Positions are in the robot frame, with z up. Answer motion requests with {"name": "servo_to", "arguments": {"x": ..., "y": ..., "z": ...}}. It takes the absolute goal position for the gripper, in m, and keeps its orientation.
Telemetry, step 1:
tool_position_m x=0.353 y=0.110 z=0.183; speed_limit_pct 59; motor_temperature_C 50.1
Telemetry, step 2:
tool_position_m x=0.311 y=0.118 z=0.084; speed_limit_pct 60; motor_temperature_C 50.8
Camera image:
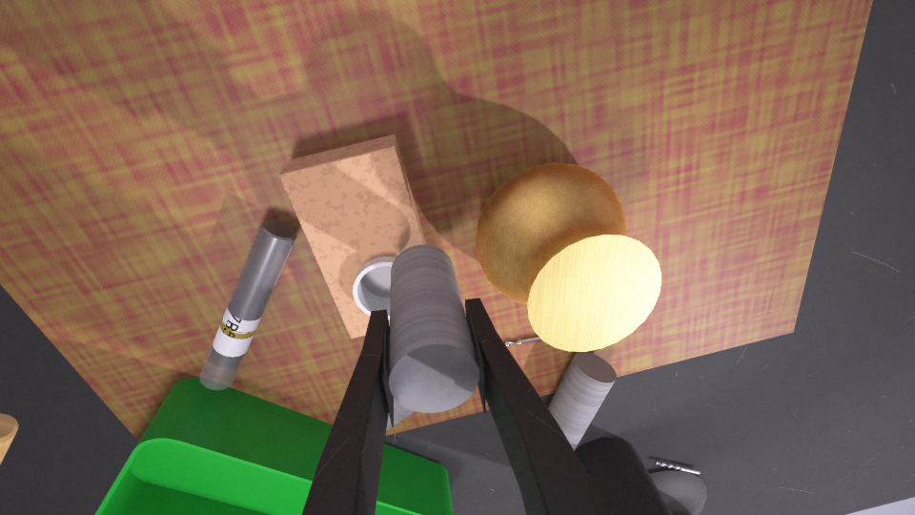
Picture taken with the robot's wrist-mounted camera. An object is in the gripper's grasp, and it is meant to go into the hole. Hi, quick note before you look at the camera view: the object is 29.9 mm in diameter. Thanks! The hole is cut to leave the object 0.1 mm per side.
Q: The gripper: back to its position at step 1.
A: {"name": "servo_to", "arguments": {"x": 0.353, "y": 0.110, "z": 0.183}}
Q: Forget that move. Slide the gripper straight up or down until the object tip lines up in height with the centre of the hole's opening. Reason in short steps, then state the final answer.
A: Now at x=0.311 y=0.118 z=0.084
Move by x=0.000 y=0.000 z=-0.011
x: 0.311 + 0.000 = 0.311
y: 0.118 + 0.000 = 0.118
z: 0.084 - 0.011 = 0.073
Answer: {"name": "servo_to", "arguments": {"x": 0.311, "y": 0.118, "z": 0.073}}
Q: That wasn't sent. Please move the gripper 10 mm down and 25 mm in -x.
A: {"name": "servo_to", "arguments": {"x": 0.286, "y": 0.118, "z": 0.074}}
